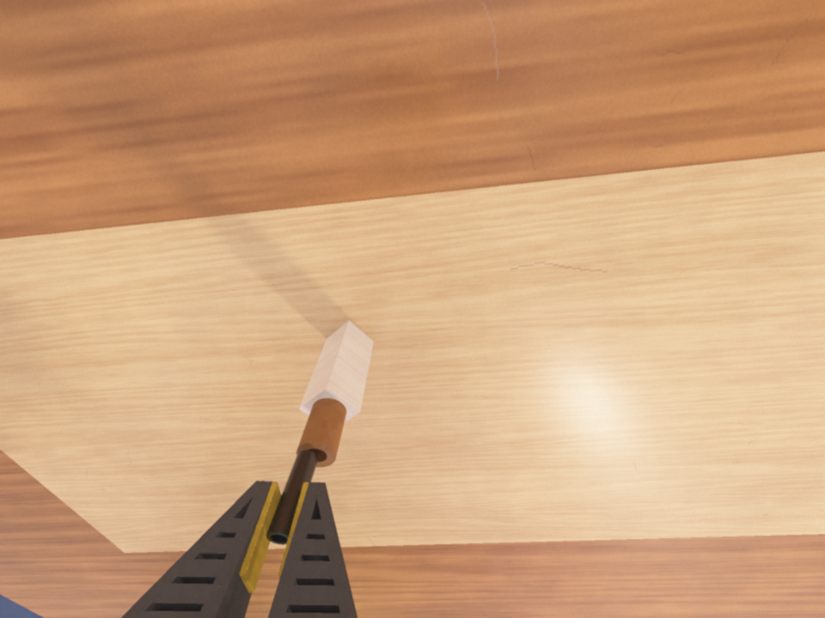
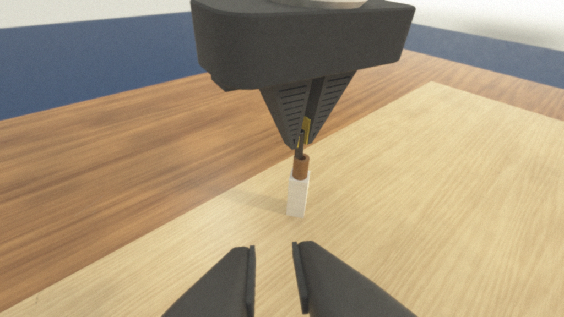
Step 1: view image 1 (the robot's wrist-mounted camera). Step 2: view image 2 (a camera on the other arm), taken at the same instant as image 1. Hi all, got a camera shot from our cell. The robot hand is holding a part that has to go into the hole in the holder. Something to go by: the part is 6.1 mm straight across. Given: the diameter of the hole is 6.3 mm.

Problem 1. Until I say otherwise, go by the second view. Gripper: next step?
Shift the part 2.2 mm right. Then push it straight in.
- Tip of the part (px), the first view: x=307, y=457
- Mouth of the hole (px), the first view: x=316, y=455
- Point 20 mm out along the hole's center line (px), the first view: x=294, y=530
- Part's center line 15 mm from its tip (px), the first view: x=288, y=511
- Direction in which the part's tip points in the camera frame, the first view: [0.05, -0.53, 0.85]
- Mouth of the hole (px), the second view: x=301, y=157
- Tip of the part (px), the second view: x=298, y=155
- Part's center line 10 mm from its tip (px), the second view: x=299, y=144
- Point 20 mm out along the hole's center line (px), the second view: x=304, y=133
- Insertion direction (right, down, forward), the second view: [-0.03, 0.79, 0.62]
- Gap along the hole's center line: 1.5 mm
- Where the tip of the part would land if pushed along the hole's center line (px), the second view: x=298, y=157
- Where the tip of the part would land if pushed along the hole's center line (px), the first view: x=309, y=452
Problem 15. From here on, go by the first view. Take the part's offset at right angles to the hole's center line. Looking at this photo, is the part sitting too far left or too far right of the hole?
It's sitting too far left.
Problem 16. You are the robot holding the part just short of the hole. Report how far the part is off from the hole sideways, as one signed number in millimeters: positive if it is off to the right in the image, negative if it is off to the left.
-2.1 mm
